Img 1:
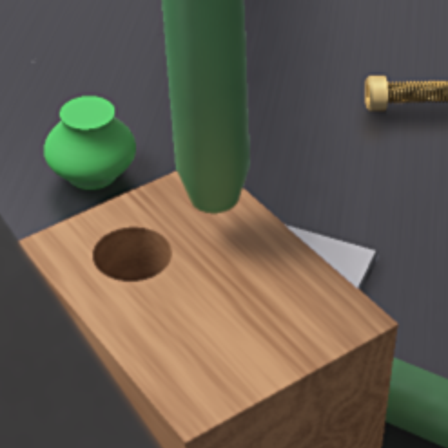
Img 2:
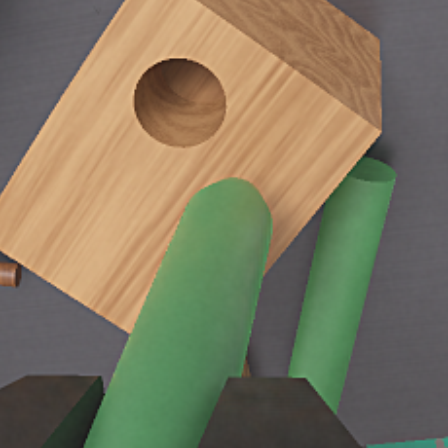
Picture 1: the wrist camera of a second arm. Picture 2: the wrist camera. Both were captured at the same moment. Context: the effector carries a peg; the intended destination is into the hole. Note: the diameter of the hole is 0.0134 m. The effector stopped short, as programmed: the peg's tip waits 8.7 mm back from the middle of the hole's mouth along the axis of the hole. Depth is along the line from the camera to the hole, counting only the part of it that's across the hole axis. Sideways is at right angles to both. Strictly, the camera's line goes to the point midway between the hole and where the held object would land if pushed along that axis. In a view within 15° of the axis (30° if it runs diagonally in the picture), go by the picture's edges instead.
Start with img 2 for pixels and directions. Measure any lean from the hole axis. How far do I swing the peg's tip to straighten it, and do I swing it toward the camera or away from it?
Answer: 3°, toward the camera
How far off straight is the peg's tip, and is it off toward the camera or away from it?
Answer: 3°, away from the camera
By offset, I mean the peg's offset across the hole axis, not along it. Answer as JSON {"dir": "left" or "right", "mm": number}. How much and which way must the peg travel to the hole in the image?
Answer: {"dir": "left", "mm": 12.4}
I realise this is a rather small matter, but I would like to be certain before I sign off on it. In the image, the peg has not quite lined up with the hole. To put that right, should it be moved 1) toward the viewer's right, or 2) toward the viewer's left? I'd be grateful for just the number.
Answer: 2
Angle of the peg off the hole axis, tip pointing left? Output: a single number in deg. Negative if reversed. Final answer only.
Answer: -1
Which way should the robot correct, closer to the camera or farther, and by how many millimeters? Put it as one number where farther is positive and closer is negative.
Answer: -7.5 mm
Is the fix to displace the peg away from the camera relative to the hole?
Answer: No
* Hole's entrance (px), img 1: (132, 253)
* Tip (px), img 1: (214, 197)
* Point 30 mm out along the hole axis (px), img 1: (123, 110)
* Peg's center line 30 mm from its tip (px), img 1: (205, 44)
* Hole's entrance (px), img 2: (179, 103)
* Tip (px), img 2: (234, 205)
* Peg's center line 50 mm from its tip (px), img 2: (171, 400)
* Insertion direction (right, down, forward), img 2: [0.00, -0.49, 0.87]
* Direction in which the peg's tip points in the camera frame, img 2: [0.00, -0.45, 0.89]
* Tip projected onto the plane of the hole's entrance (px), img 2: (241, 180)
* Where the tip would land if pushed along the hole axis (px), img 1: (214, 236)
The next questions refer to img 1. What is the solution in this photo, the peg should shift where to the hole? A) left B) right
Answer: A
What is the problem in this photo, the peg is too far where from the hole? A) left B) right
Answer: B
